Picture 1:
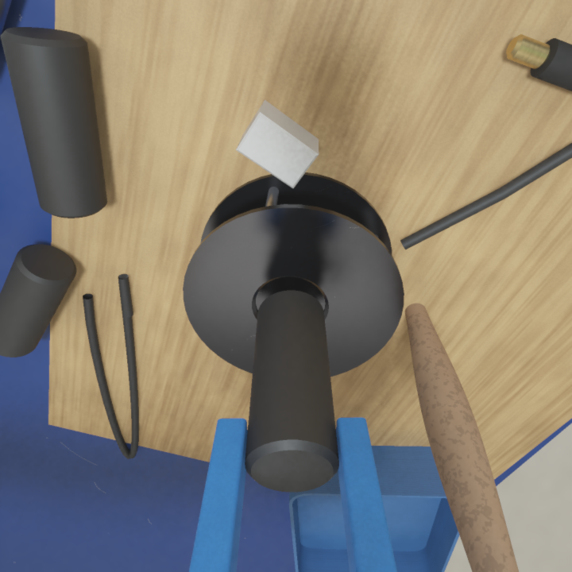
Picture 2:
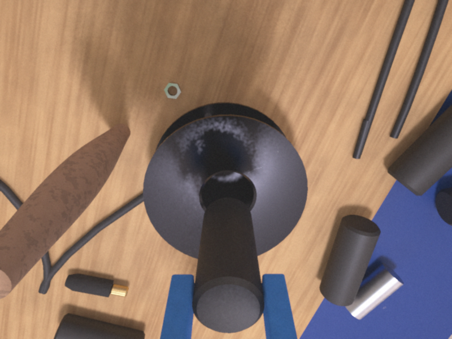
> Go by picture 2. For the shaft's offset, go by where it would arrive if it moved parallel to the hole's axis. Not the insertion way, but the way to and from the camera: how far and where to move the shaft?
7.2 mm closer to the camera
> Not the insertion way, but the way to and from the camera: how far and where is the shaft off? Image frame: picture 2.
7.2 mm too far from the camera
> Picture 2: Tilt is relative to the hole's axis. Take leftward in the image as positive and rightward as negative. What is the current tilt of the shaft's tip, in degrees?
-3°
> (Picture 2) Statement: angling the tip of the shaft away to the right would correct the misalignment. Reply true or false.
false
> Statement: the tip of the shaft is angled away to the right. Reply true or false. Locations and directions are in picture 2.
true
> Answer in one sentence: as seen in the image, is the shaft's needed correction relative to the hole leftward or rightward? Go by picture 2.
Its needed correction is rightward.
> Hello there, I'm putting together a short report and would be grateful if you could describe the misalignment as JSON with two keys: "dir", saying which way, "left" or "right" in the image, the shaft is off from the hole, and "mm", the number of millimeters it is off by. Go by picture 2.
{"dir": "left", "mm": 1.6}
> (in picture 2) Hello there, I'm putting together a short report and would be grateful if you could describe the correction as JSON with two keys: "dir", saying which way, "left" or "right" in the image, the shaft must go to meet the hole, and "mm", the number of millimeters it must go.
{"dir": "right", "mm": 1.6}
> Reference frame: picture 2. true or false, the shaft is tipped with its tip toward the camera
false
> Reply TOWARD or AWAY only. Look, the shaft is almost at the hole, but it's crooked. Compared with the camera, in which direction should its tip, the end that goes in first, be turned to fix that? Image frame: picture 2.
TOWARD
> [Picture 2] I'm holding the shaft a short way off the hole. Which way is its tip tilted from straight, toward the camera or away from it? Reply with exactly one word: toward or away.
away
